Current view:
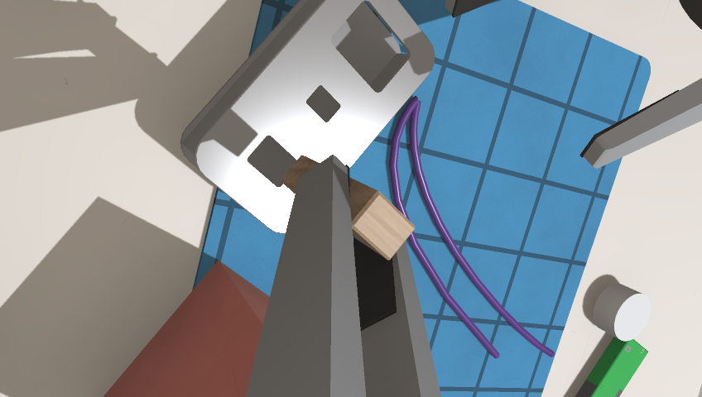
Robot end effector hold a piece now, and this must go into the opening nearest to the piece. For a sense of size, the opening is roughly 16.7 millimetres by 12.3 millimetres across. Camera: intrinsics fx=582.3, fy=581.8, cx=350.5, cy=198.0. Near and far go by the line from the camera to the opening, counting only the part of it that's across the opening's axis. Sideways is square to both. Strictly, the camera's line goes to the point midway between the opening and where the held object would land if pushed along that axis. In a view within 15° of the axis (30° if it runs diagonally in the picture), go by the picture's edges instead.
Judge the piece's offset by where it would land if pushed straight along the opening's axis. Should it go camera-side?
Yes.
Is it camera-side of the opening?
No.
